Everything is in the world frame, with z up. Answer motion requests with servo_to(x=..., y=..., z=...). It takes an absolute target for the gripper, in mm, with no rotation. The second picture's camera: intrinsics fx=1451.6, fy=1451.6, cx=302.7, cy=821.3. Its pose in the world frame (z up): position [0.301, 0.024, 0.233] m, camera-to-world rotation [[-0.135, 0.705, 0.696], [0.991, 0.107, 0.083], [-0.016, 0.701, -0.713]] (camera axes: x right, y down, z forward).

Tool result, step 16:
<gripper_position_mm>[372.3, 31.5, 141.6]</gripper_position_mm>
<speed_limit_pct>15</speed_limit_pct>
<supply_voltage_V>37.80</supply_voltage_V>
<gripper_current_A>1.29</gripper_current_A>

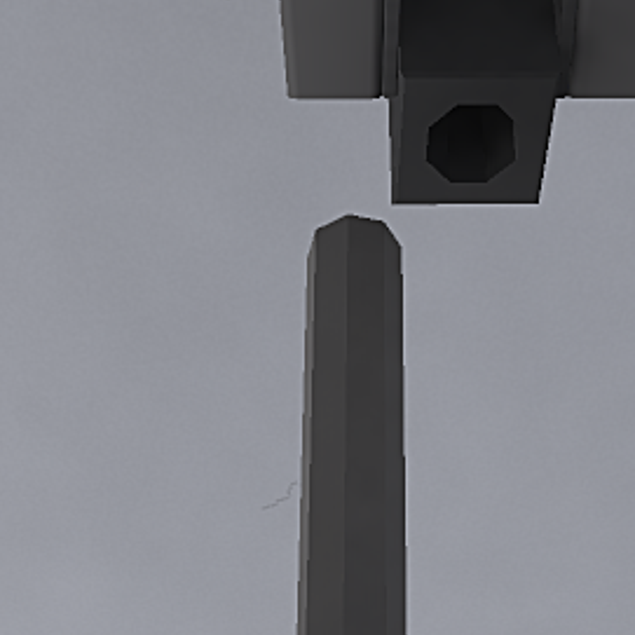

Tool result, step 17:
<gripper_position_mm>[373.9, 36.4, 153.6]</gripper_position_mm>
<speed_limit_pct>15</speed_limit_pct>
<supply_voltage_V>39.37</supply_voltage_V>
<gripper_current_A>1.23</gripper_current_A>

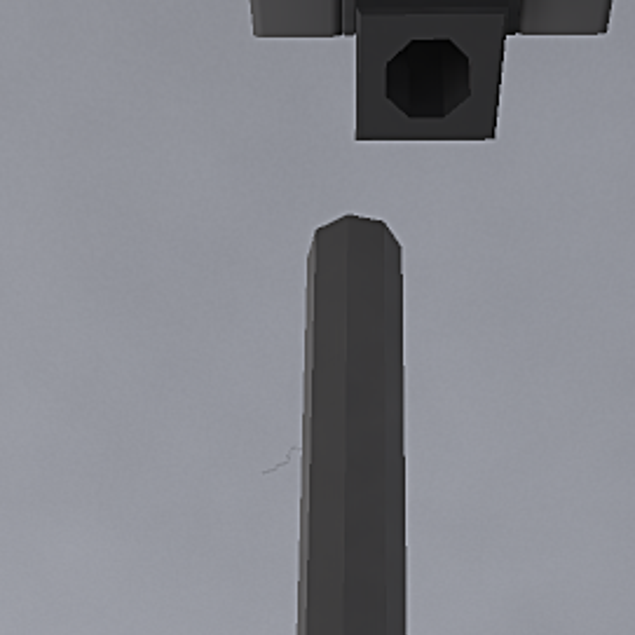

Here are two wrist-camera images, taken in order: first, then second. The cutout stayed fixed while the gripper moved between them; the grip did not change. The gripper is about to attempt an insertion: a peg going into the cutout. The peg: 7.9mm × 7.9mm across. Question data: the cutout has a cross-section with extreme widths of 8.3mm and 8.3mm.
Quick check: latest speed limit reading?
15%

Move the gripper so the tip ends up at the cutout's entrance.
servo_to(x=365.4, y=42.5, z=131.6)
